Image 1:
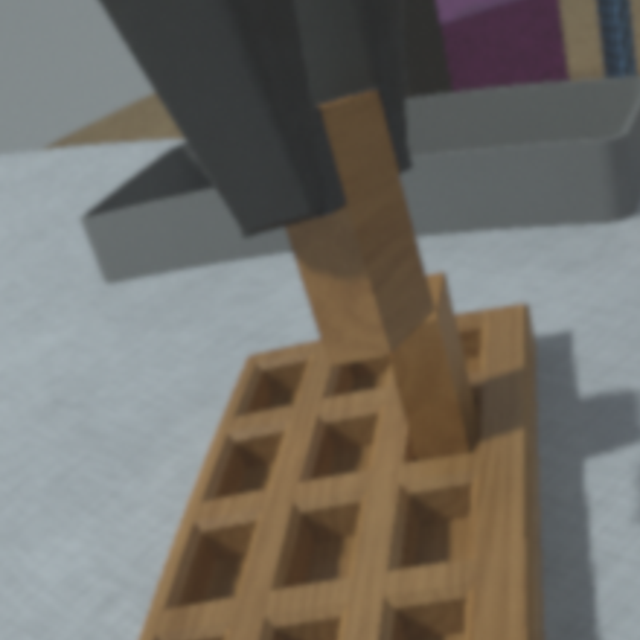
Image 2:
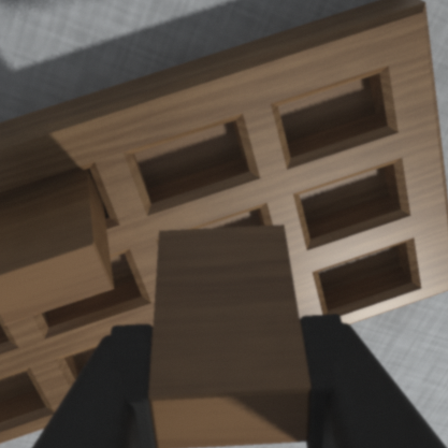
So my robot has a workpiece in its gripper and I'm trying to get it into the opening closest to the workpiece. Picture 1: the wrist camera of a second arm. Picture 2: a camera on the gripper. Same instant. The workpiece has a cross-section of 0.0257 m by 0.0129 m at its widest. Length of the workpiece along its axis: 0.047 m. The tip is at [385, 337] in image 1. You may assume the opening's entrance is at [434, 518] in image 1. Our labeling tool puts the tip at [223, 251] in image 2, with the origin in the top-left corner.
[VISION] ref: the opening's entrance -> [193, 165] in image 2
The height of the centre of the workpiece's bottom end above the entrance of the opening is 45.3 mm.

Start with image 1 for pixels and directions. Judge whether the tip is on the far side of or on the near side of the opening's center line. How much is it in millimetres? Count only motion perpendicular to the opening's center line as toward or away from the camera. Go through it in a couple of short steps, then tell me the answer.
Image 1: tip at [385, 337], opening at [434, 518]
Image 2: tip at [223, 251], opening at [193, 165]
Let g be the gap along the axis, d the offset away from image 1's camera, and s the offset to the right in image 1
s ≈ 0.0 mm
In image 1 it looks 37.1 mm out along the axis: 0.81 g + 0.59 d = 37.1
In image 2 it looks -0.9 mm across the axis (right is positive): -0.99 d - 0.17 s = -0.9
Solving: g = 45.1 mm, d = 0.9 mm
Final answer: far side, 0.9 mm
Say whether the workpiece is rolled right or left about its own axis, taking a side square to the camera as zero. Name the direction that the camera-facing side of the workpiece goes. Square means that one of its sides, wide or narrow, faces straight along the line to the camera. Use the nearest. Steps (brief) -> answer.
Across its tip, its midline runs from [357, 343] to [412, 332]
Square to the camera, that would run from [355, 347] to [414, 328]
So it's rolled about 26° left
Final answer: left
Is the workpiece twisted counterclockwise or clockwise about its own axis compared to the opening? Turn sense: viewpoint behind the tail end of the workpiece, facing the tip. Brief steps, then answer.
Across its tip, its midline runs from [357, 343] to [412, 332]
Matched to the opening, that would run from [356, 345] to [414, 330]
So it's rolled about 12° clockwise
Final answer: clockwise
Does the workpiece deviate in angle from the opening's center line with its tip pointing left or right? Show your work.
Tip at [385, 337]
20 mm back along its center line: [356, 242]
If it were straight, that would be at [361, 246]
The difference has a component of 3.1 px left
At about 5.41 px/mm, that's 3.1 / 5.41 = 0.6 mm
Its tail end leans asin(0.6 / 20) = 2° that way, so its tip points right
Final answer: right
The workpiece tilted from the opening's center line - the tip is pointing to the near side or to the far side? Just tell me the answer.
near side
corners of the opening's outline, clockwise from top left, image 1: [406, 486], [470, 476], [466, 553], [396, 564]
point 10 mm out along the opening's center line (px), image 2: [199, 181]
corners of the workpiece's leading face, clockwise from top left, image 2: [161, 231], [281, 225], [281, 271], [166, 277]
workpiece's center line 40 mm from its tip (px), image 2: [229, 389]
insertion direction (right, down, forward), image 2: [-0.21, -0.52, 0.83]
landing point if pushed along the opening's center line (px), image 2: [190, 167]
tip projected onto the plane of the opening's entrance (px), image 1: [434, 515]
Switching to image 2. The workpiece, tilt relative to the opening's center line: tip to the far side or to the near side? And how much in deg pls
near side, 4°
